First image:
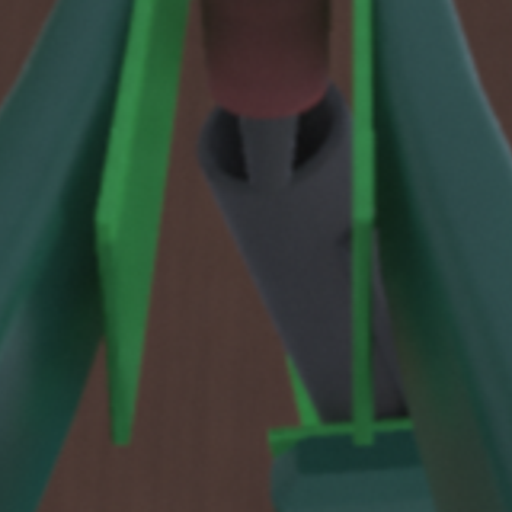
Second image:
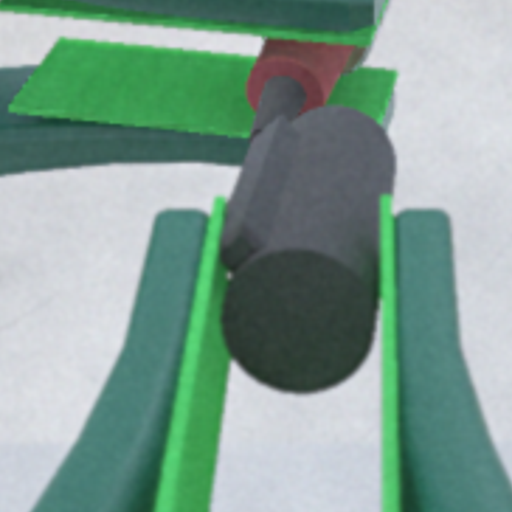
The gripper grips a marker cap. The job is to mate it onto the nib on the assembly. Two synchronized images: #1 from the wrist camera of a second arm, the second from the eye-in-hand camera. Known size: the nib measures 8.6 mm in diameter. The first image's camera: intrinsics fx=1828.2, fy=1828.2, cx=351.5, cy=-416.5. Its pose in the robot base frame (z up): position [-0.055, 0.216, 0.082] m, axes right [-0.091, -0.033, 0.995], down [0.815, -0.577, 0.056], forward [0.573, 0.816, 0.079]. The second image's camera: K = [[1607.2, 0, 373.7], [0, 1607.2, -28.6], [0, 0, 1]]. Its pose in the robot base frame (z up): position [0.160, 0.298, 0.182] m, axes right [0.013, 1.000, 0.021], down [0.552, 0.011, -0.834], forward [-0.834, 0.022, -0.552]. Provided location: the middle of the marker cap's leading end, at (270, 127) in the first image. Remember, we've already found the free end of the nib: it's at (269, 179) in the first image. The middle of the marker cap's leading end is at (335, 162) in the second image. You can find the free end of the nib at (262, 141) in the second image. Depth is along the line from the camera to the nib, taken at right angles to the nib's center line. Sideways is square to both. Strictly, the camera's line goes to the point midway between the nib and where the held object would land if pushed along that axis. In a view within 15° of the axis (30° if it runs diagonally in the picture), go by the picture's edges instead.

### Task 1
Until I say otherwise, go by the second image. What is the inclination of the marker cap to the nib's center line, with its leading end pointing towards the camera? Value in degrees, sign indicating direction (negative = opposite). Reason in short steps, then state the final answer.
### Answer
Leading end at (335, 162)
30 mm back along its center line: (302, 303)
If it were straight, that would be at (243, 393)
The difference has a component of 92.4 px towards the camera
At about 10.13 px/mm, that's 92.4 / 10.13 = 9.1 mm
Its back end leans asin(9.1 / 30) = 18° that way, so its leading end points away from the camera
Final answer: -18
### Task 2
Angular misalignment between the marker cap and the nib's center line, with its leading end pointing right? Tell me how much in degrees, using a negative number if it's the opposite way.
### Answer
-2
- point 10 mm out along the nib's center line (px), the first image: (272, 297)
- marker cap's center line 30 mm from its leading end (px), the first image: (383, 387)
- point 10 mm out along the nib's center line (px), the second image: (231, 205)
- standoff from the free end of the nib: 1.7 mm
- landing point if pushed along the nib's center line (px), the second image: (340, 152)
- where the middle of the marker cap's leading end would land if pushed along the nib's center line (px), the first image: (270, 107)
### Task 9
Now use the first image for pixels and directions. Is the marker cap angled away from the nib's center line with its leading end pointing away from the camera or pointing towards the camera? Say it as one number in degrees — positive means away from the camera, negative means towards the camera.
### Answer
-8
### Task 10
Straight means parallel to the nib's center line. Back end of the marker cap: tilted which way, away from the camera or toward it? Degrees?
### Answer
Away from the camera, 8°
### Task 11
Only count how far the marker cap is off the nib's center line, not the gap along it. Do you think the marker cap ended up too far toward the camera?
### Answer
No
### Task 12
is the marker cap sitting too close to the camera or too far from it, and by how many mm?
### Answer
too far from the camera, 7.3 mm
